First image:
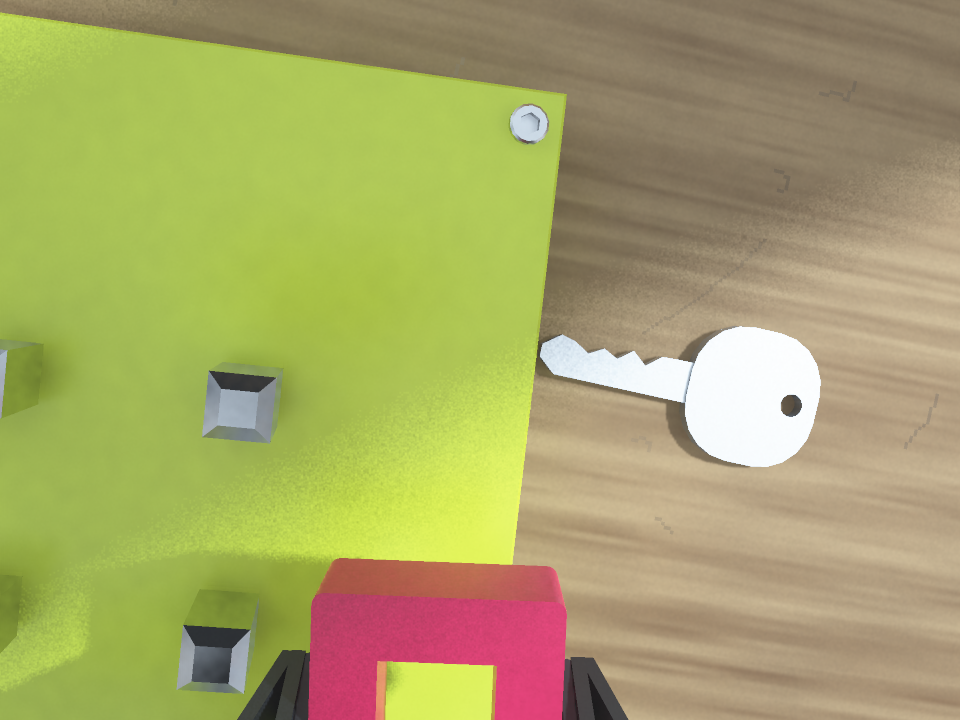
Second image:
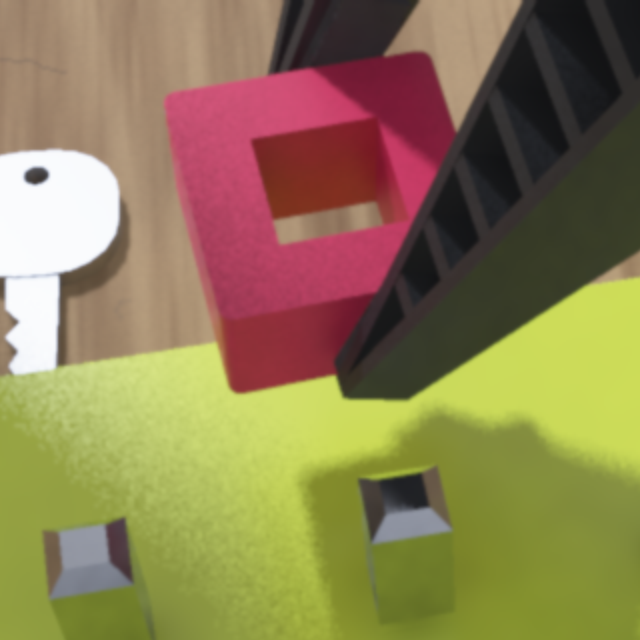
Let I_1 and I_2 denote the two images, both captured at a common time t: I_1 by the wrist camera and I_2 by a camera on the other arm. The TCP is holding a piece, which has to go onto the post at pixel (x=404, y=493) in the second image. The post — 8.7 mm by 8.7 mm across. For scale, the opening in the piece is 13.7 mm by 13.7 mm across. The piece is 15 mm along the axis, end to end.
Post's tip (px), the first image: x=211, y=664
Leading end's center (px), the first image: x=439, y=671
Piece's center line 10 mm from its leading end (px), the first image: x=436, y=703
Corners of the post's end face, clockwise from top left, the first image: x=195, y=645, x=232, y=648, x=228, y=683, x=191, y=681
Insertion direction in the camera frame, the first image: [-0.13, -0.07, 0.99]
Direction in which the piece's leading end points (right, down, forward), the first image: [0.00, -0.09, 1.00]
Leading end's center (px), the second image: x=331, y=261
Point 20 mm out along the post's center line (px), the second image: x=395, y=375
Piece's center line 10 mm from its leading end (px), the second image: x=330, y=207
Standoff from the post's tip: 4.8 mm
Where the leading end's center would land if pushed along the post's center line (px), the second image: x=334, y=290
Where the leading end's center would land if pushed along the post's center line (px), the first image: x=436, y=659
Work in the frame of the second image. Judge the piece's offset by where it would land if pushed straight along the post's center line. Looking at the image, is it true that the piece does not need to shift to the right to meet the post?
No
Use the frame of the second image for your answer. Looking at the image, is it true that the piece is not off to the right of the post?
Yes
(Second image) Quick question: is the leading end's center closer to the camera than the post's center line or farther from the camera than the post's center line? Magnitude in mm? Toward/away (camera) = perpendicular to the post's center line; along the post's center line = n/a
Farther, 28.9 mm
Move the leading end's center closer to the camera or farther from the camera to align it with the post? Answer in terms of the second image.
Closer
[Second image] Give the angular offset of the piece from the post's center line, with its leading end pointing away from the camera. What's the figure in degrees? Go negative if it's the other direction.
+7
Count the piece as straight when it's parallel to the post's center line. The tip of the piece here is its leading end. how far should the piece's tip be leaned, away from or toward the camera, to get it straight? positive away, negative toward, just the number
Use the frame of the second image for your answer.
-7°
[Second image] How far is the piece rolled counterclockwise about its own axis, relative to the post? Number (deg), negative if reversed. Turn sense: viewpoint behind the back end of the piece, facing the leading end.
+4
